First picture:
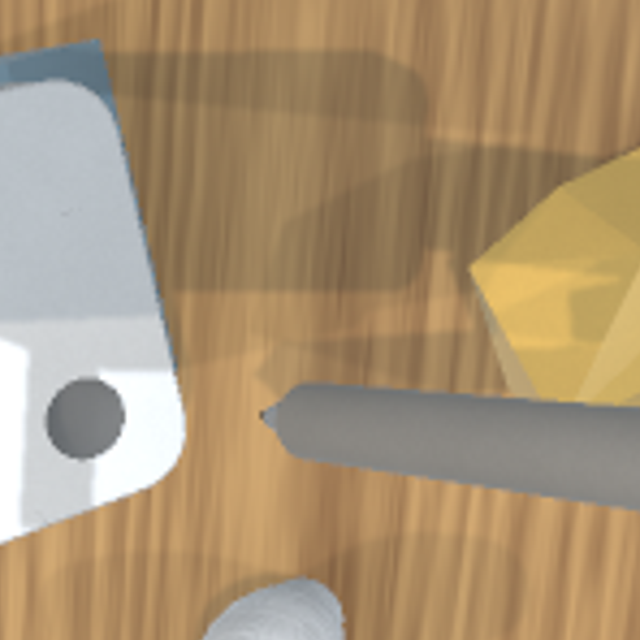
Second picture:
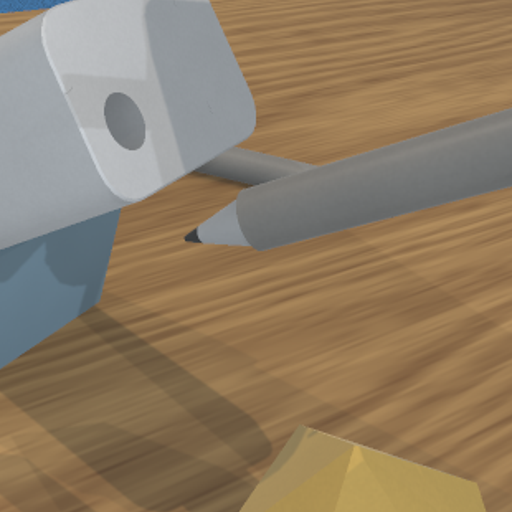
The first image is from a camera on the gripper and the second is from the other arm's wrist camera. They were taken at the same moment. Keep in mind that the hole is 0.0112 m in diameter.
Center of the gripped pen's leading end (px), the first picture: (262, 415)
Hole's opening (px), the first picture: (85, 418)
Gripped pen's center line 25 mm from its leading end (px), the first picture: (356, 426)
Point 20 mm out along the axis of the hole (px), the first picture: (147, 442)
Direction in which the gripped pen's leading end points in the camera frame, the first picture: [-0.62, 0.01, 0.78]
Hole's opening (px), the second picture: (125, 121)
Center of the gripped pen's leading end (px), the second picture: (186, 238)
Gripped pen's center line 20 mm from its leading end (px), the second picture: (291, 209)
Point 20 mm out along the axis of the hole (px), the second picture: (214, 83)
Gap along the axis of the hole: 6.1 mm
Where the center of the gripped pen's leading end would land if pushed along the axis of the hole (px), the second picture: (158, 247)
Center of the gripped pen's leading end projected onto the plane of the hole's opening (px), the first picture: (242, 409)

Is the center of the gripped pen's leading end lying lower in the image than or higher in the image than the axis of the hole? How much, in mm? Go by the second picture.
23.1 mm lower

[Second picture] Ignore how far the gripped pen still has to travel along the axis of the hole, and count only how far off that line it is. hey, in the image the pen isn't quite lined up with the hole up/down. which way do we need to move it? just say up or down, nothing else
up

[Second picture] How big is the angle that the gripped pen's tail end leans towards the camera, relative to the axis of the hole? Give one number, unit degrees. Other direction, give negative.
-5

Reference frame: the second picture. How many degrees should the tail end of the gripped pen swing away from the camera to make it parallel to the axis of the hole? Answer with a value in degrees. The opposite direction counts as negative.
-5

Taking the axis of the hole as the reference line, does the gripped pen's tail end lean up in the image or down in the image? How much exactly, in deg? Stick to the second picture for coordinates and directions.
1 degree down
